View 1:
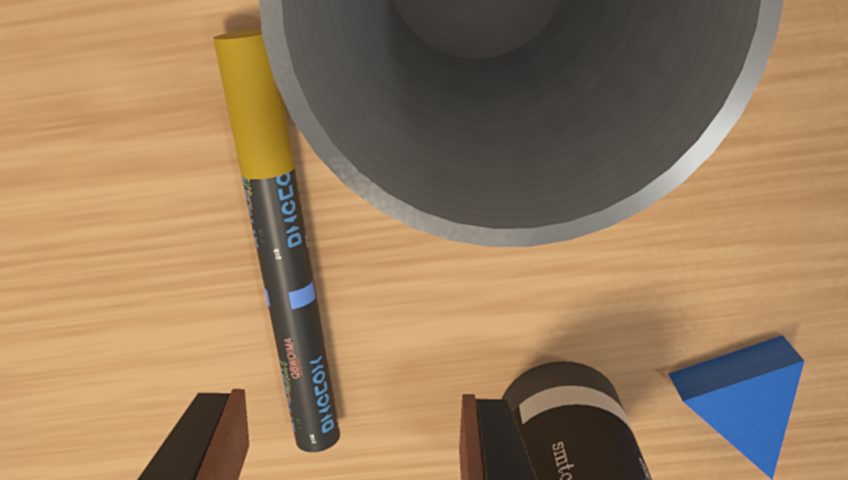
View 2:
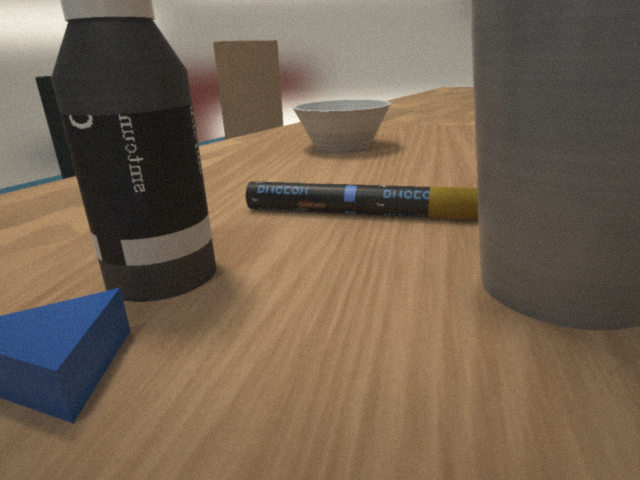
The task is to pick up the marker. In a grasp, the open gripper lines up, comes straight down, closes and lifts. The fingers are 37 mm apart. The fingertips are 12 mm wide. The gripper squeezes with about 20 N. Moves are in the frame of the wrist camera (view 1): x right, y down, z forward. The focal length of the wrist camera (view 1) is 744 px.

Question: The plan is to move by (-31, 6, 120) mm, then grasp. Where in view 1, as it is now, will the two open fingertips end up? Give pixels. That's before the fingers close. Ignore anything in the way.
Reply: (241, 350) and (351, 353)

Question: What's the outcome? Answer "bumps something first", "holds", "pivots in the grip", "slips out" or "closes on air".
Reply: holds

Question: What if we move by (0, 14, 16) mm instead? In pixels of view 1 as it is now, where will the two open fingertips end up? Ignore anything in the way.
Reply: (266, 469) and (456, 473)

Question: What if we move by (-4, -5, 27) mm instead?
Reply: (260, 363) and (436, 367)
